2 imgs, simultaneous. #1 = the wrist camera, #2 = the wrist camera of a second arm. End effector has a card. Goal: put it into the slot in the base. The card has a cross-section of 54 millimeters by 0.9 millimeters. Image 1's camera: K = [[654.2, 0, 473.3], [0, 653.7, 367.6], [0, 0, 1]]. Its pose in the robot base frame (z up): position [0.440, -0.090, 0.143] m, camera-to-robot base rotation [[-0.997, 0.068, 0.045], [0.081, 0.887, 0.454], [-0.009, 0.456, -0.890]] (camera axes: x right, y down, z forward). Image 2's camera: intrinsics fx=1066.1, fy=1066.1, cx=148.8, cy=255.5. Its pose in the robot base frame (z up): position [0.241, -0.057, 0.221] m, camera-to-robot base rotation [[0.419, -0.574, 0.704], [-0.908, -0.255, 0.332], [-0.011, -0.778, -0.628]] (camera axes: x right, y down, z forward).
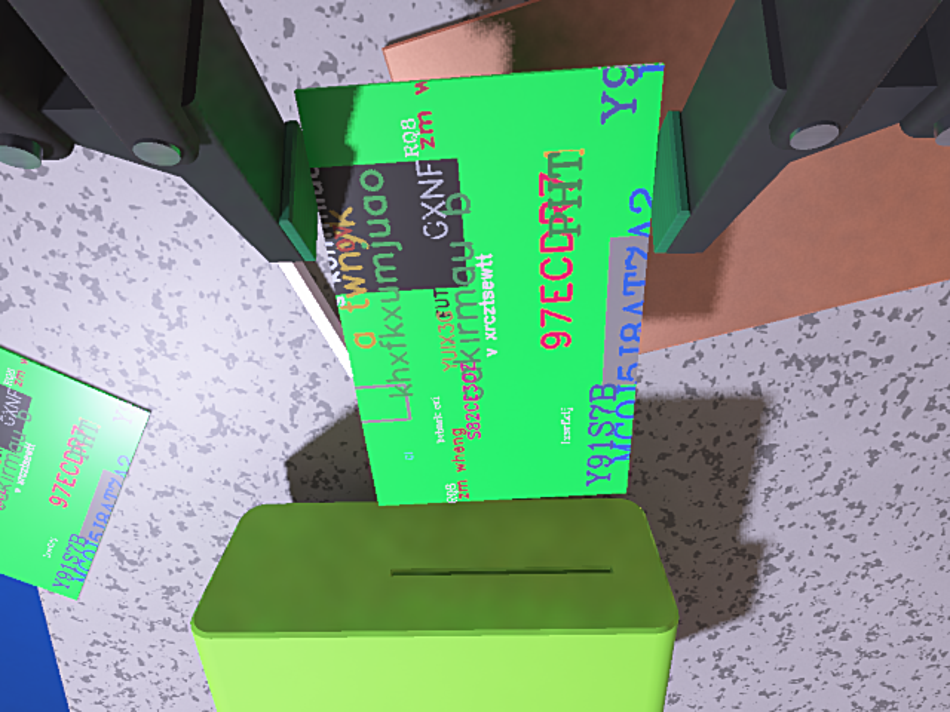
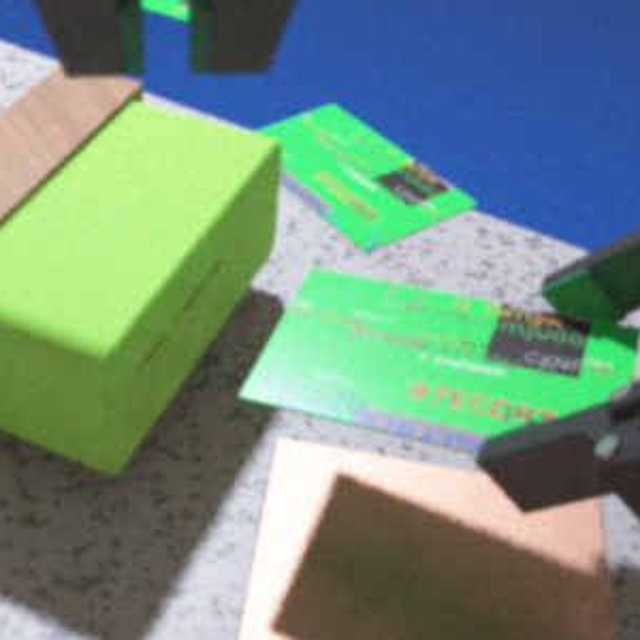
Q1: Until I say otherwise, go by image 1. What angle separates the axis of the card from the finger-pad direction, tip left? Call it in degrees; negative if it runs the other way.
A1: -2
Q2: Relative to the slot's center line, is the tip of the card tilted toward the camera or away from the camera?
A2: away
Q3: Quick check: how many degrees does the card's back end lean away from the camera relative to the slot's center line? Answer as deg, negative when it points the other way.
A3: -7
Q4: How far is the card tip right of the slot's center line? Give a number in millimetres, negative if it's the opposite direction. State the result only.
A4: 0.3
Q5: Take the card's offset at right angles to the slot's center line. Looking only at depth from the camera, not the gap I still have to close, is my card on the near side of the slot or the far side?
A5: It's on the near side.
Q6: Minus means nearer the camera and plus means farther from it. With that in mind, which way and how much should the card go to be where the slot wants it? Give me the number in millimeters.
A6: +7.8 mm
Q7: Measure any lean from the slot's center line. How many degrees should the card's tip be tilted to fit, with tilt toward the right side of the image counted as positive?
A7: -2°
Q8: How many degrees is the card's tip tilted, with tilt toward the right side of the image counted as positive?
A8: 2°
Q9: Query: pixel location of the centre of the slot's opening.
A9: [501, 570]
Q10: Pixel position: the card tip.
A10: [501, 498]
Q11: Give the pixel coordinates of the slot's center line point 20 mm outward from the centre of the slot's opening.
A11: [500, 507]
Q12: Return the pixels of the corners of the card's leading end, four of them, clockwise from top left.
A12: [385, 503], [618, 490], [619, 493], [385, 506]
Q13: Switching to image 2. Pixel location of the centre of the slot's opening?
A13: [179, 316]
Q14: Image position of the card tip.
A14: [277, 328]
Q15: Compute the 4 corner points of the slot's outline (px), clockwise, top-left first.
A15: [219, 261], [219, 265], [135, 377], [135, 374]
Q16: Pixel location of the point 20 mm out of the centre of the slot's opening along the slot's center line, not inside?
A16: [245, 339]
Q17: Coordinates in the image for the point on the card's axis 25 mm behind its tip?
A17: [370, 347]
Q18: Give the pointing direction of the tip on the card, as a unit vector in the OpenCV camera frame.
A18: [-0.89, -0.17, 0.41]
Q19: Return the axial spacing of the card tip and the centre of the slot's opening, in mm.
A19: 28.9
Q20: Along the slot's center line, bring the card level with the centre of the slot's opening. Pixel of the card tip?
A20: [179, 295]
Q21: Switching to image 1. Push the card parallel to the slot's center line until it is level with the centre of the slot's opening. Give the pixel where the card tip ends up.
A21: [502, 594]
